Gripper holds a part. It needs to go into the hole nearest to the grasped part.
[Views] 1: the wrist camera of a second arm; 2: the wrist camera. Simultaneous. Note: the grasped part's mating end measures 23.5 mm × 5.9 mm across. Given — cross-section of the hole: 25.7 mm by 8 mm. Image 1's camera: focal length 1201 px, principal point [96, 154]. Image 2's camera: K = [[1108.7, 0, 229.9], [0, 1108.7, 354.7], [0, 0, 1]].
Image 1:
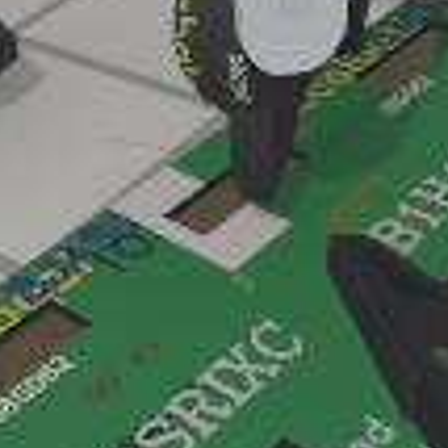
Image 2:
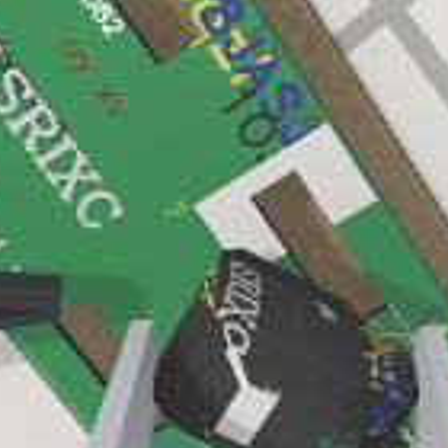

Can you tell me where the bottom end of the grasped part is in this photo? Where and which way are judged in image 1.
[268, 171]
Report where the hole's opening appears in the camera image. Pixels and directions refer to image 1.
[238, 184]
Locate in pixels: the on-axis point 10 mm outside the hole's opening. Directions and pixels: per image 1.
[237, 128]
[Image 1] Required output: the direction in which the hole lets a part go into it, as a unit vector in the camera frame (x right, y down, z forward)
[0.08, 0.82, 0.56]
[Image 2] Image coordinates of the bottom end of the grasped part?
[287, 285]
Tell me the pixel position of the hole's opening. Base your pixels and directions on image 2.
[320, 253]
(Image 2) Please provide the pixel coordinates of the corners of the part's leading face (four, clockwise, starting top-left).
[242, 247], [345, 300], [330, 322], [228, 271]
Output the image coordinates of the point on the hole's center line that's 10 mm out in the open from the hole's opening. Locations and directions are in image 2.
[314, 281]
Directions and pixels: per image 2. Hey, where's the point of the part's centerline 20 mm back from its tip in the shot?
[285, 351]
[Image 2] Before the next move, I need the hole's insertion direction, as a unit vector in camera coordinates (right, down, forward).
[0.14, -0.47, 0.87]
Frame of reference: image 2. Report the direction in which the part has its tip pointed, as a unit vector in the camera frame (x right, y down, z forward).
[0.05, -0.48, 0.87]
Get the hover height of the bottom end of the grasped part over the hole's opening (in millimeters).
4.7
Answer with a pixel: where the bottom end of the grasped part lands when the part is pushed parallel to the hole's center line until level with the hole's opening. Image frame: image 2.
[290, 272]
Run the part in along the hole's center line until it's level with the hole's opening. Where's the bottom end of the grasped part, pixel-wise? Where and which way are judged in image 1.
[269, 197]
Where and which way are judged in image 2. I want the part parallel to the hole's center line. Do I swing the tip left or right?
right
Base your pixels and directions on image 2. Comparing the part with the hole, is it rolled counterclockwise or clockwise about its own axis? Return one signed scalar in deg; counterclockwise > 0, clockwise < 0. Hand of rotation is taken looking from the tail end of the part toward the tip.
27
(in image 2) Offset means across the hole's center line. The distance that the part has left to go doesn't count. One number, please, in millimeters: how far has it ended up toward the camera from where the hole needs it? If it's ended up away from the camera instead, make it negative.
-4.0 mm
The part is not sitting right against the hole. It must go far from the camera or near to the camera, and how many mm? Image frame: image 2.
Near to the camera, by 4.0 mm.
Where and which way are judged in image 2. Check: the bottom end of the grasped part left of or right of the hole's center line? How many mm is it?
3.8 mm left
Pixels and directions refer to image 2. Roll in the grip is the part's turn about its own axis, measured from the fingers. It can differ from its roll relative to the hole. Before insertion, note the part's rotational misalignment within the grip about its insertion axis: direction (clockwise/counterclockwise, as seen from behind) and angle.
Clockwise, 28°
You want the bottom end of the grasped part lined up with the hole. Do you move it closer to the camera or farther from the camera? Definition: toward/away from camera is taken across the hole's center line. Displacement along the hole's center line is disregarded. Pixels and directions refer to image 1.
farther
